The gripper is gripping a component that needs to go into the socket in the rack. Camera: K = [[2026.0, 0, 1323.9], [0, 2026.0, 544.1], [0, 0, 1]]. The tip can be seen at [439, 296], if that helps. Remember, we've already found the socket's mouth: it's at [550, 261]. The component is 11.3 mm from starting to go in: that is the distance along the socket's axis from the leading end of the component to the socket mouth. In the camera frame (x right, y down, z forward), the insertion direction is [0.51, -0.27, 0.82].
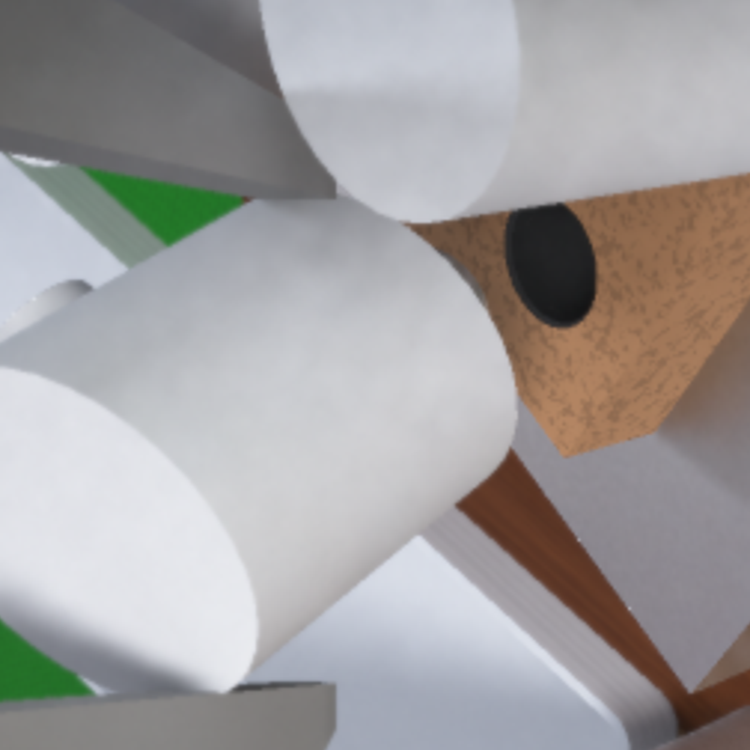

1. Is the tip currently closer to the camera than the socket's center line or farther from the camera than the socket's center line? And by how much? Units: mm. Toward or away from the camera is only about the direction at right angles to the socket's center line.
Closer, 1.4 mm
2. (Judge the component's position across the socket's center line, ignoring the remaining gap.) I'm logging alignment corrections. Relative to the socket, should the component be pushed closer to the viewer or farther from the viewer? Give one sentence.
It should be pushed farther from the viewer.
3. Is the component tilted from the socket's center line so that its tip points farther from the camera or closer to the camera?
Farther
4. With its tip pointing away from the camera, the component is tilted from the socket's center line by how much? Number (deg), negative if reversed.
10
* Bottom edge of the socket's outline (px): [566, 323]
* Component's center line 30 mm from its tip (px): [133, 507]
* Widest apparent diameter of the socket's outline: 128 px
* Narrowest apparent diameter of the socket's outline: 81 px
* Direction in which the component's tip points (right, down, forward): [0.28, -0.53, 0.80]
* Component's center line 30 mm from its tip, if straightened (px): [17, 377]
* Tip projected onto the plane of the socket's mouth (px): [564, 272]
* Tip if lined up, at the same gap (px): [424, 284]
